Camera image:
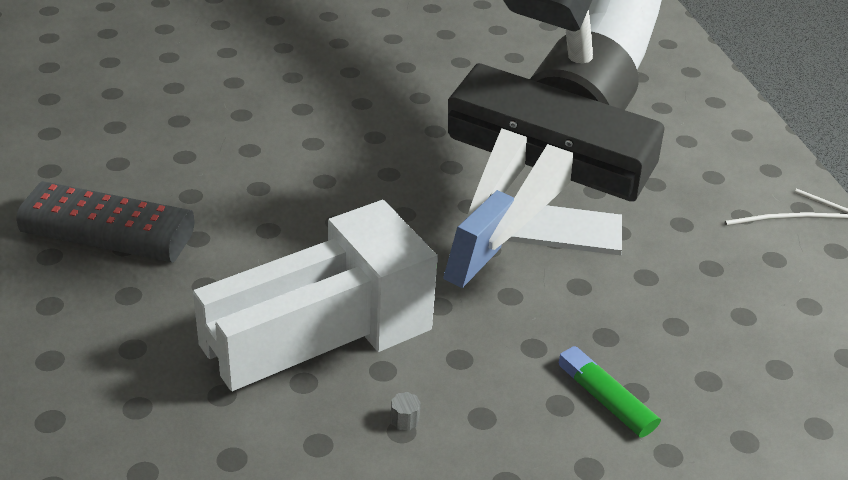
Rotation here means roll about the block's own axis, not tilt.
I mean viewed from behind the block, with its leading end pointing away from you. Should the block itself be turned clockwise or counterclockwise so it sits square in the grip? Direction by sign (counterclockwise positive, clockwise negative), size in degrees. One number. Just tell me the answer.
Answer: -5
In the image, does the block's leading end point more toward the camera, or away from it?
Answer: toward
